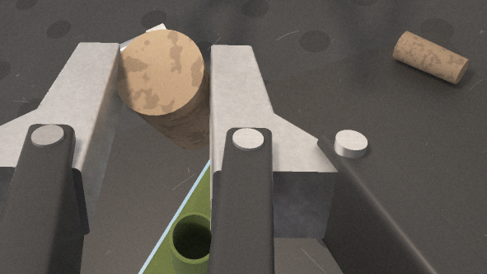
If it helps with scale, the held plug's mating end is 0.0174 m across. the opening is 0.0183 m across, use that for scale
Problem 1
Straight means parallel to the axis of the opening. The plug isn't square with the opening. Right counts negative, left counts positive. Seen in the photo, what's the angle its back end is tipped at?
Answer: 11°
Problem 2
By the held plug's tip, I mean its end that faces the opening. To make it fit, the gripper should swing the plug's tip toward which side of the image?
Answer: Left
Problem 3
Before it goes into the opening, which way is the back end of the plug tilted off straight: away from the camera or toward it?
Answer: The back end is tilted 12° toward the camera.
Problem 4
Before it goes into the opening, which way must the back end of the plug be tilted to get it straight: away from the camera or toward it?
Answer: The back end must be tilted 12° away from the camera.
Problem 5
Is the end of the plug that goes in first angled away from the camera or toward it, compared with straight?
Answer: away
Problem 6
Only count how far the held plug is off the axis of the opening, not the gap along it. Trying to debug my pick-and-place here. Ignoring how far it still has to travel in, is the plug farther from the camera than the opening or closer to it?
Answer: Farther
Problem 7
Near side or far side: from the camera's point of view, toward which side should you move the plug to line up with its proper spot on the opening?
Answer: Near side
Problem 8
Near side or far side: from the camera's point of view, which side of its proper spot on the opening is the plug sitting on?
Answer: Far side
